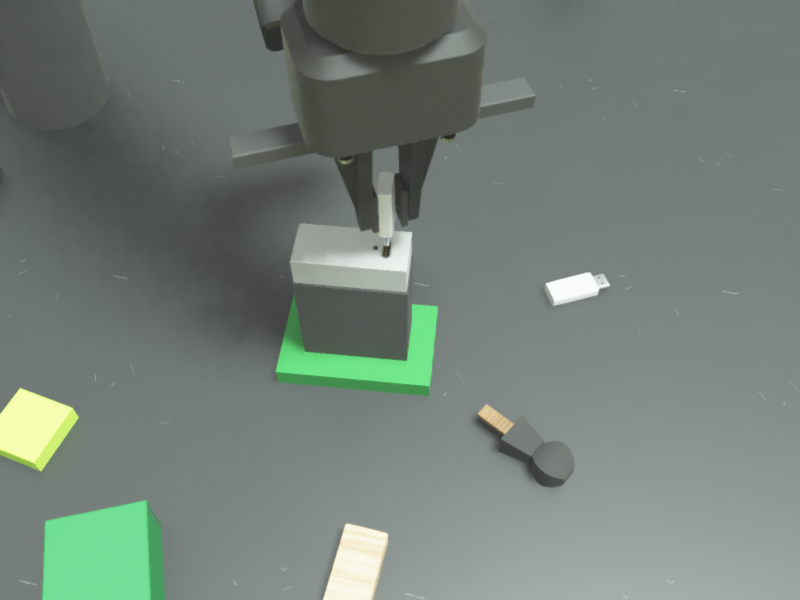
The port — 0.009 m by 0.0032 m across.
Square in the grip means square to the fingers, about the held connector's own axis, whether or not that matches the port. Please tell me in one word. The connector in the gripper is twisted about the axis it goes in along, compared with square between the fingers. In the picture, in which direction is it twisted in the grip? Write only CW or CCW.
CW
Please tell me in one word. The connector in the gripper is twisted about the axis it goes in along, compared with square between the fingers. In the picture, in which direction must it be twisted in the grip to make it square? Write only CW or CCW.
CCW
